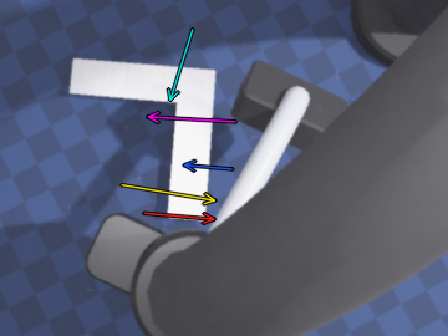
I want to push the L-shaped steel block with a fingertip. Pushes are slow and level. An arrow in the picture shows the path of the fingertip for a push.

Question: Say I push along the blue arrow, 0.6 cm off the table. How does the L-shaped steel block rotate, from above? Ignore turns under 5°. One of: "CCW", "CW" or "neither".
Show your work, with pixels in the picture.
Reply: The push goes from [232, 169] to [184, 165].
In the picture, it goes mostly left.
The center of mass is at [163, 117].
The push's line passes below the center of mass.
Pushing left, below the center of mass, turns it clockwise.
Answer: CW
